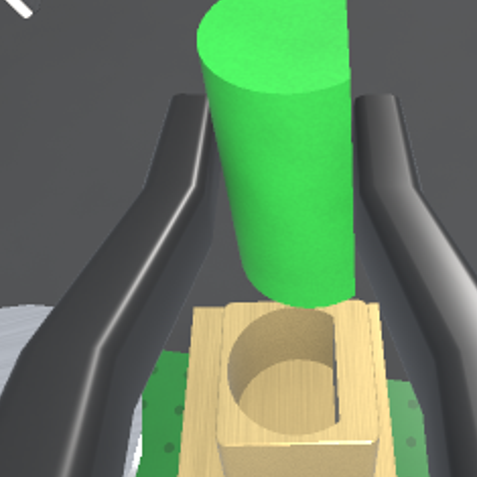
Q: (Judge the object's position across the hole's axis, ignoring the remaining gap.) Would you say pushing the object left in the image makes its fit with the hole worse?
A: No
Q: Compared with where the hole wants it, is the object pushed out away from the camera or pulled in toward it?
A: Pushed out
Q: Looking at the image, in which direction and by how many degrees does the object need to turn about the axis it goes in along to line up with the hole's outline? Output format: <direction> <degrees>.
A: counterclockwise 1.7
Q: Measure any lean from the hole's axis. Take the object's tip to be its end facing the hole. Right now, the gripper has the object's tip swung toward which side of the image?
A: Right
